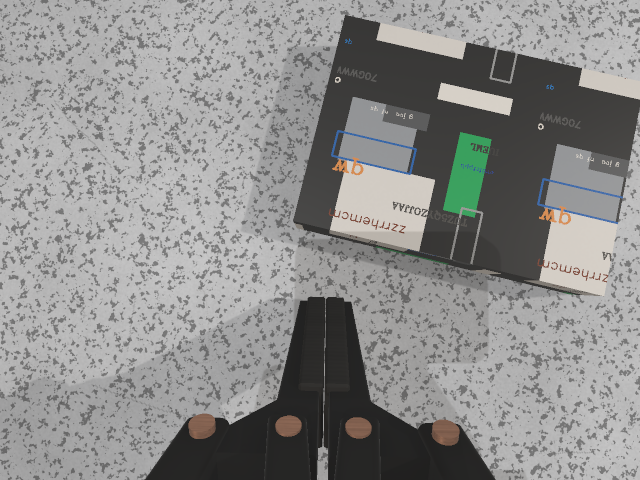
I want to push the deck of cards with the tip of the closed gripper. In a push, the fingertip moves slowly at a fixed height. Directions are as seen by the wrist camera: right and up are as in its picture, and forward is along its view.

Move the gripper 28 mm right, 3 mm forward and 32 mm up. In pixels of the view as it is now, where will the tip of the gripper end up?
[418, 213]

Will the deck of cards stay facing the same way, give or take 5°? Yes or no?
Yes
